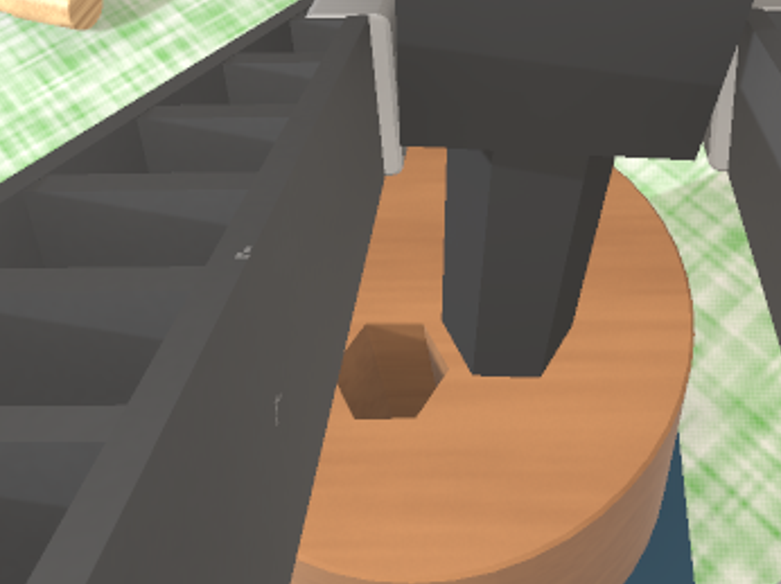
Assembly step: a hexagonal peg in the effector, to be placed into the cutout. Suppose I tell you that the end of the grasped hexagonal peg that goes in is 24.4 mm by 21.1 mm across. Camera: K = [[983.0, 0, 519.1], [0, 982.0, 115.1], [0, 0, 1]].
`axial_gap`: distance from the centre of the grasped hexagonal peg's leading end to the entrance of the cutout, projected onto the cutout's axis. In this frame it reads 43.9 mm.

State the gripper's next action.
Swing the hexagonal peg's top 5 degrees left and 4 degrees to the far side, pivoting on its tip. Shift the hexagonal peg 25.2 mm left and 19.3 mm to the far side. Then push it straight in.
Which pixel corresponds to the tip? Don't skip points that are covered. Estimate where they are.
(507, 324)
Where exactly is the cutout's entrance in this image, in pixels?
(389, 369)
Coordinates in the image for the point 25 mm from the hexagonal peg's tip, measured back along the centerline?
(516, 255)
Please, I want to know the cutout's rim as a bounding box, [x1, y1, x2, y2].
[333, 323, 445, 419]
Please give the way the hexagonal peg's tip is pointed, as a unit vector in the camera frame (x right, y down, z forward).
[-0.08, 0.62, 0.78]
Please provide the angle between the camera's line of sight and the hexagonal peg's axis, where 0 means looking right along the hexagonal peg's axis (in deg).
27
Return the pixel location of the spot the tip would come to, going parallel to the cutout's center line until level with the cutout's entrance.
(514, 424)
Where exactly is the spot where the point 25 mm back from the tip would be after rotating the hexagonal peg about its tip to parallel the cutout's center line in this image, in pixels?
(501, 249)
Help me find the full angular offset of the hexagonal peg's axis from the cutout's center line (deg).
6
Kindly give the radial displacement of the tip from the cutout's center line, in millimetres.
31.8
